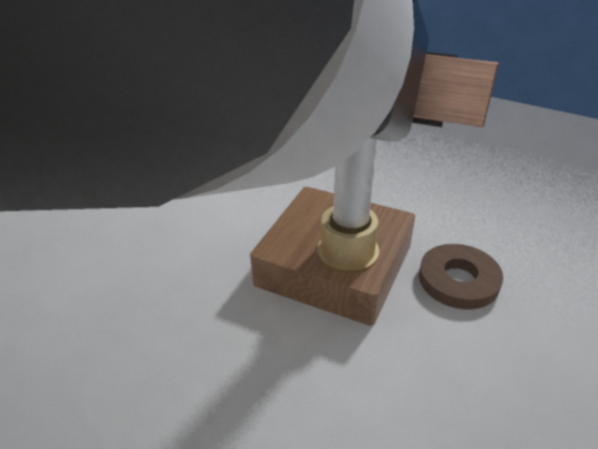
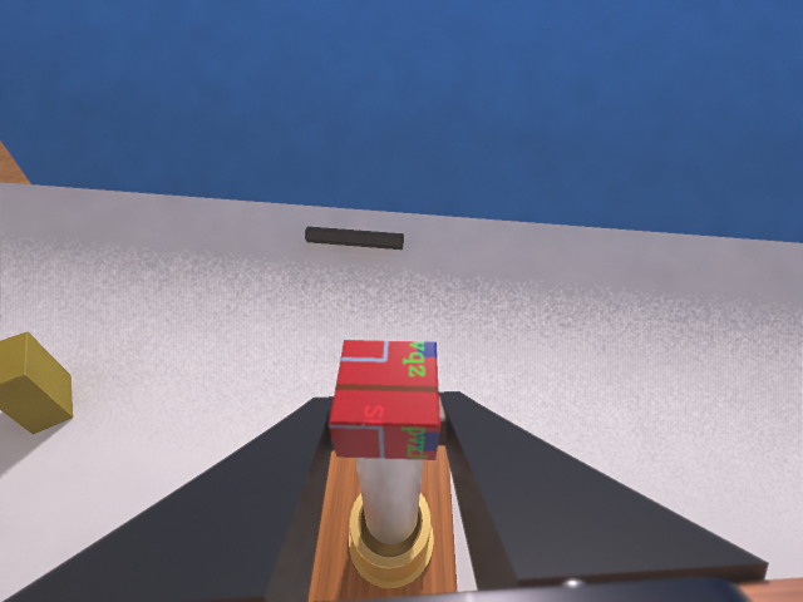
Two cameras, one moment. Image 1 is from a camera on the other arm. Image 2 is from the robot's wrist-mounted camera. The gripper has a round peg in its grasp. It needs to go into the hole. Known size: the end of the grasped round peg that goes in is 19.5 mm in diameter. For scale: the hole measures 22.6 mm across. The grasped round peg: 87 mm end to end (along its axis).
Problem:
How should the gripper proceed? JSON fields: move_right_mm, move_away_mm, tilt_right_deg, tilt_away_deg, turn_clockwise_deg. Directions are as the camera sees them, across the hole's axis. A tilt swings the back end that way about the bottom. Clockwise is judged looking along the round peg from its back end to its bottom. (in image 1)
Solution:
{"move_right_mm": -0.8, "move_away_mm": -1.0, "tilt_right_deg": 0, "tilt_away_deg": 0, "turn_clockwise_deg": 0}
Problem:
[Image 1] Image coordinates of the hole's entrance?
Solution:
(349, 219)
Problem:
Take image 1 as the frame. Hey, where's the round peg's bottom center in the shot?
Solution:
(351, 216)
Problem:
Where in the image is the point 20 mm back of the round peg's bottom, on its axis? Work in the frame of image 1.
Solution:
(353, 185)
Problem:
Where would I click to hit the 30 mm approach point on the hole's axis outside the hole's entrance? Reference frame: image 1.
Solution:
(352, 172)
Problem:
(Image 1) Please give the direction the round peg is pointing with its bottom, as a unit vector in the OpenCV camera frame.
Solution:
[0.02, 0.77, 0.64]
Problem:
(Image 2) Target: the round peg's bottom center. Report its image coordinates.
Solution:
(391, 514)
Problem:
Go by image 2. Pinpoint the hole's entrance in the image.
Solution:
(390, 519)
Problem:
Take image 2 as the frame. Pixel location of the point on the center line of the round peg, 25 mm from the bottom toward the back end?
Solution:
(390, 488)
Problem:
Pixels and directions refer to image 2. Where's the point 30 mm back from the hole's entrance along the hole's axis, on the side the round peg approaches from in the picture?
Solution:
(388, 488)
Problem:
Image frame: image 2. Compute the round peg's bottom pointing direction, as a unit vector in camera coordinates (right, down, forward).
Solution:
[-0.01, 0.72, 0.69]
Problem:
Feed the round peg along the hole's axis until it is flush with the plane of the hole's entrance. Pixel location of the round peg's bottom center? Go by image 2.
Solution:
(391, 516)
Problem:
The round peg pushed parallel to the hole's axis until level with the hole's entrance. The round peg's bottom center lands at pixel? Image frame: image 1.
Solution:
(351, 218)
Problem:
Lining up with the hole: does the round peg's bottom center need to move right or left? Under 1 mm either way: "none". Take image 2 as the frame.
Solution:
none
